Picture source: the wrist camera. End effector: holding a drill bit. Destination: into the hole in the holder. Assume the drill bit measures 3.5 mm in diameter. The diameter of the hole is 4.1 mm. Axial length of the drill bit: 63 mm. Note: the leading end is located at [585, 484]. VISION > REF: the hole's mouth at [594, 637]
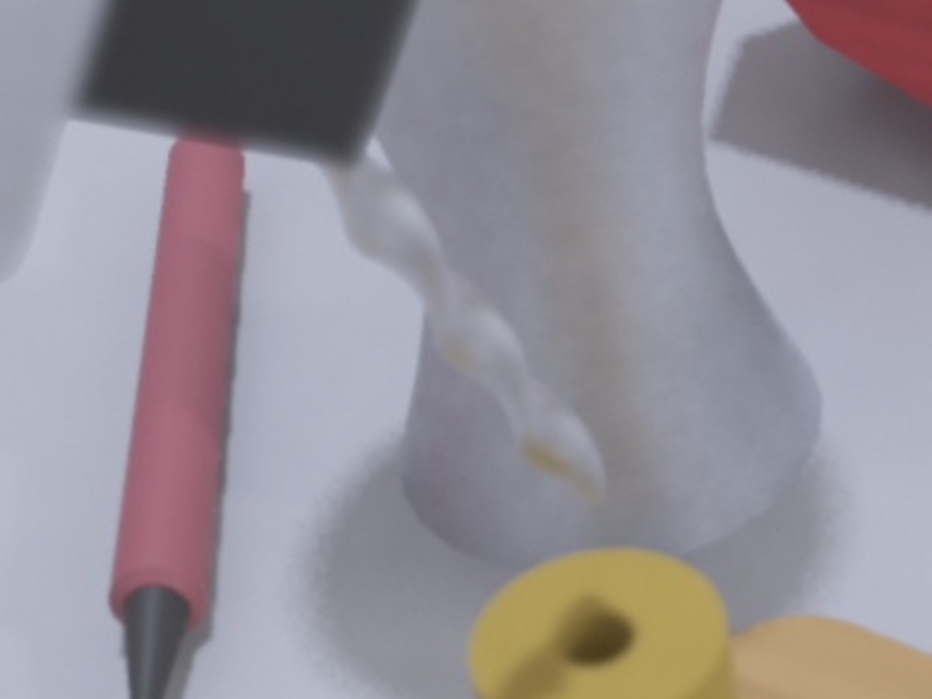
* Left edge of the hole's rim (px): [556, 645]
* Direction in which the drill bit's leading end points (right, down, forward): [0.50, 0.48, 0.72]
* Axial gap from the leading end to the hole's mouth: 7.2 mm
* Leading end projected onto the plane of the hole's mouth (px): [607, 586]
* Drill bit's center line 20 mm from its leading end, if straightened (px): [514, 152]
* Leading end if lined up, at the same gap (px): [572, 534]

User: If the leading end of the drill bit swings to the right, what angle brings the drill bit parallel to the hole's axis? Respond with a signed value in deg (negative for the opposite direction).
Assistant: -16.8

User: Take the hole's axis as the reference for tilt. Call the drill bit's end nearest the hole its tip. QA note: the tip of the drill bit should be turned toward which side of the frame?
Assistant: Left

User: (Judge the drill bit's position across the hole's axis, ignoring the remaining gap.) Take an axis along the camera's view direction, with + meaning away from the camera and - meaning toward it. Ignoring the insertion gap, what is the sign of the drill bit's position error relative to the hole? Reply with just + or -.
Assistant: +

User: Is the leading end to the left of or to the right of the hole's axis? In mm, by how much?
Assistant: Right, 1.2 mm

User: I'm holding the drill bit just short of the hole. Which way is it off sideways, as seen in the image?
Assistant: Right.

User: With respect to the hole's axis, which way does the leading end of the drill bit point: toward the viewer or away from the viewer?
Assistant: Away

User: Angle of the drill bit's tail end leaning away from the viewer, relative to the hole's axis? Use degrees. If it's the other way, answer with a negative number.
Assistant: -10.7
